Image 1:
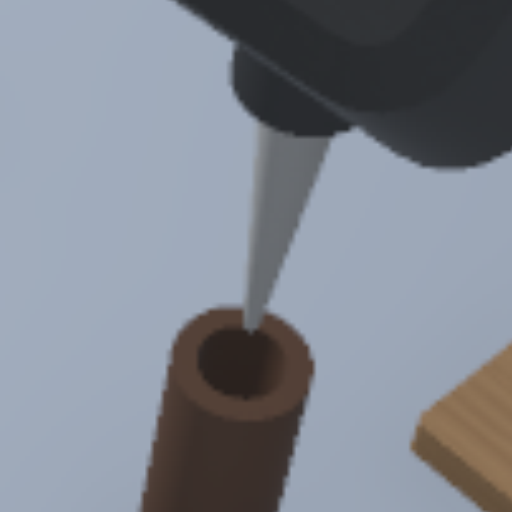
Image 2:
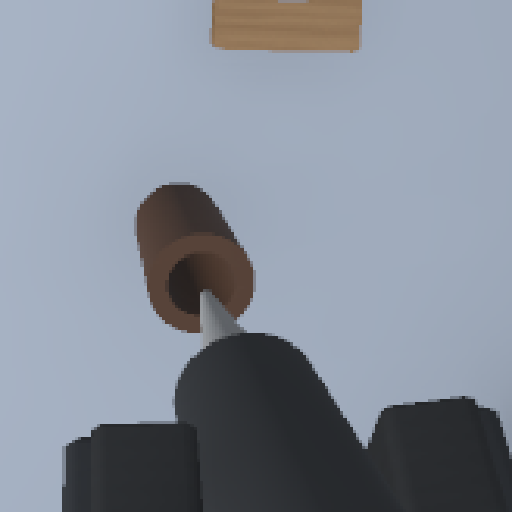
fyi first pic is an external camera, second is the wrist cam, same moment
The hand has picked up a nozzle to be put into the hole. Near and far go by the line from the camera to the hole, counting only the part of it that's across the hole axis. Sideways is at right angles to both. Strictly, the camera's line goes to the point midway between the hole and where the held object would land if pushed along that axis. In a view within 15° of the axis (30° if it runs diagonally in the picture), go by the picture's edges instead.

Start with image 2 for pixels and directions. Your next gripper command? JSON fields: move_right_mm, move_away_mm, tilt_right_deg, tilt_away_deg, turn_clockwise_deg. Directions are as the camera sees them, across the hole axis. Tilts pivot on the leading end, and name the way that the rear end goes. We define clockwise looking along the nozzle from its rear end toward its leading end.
{"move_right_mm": 0.0, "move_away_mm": 0.1, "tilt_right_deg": 0, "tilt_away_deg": 0, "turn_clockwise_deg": 0}
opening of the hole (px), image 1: (242, 362)
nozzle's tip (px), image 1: (250, 324)
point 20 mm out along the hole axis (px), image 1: (265, 259)
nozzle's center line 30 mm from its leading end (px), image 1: (287, 162)
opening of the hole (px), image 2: (201, 284)
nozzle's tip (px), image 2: (206, 296)
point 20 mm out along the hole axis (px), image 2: (215, 319)
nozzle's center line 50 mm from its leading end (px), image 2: (254, 415)
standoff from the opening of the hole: 7.4 mm
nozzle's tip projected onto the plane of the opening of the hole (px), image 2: (201, 283)
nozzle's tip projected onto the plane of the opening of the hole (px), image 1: (242, 362)
